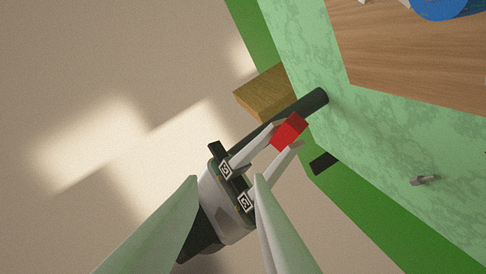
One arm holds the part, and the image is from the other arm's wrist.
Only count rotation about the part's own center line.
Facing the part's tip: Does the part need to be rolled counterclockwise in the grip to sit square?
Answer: no
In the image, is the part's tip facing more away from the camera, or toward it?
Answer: toward
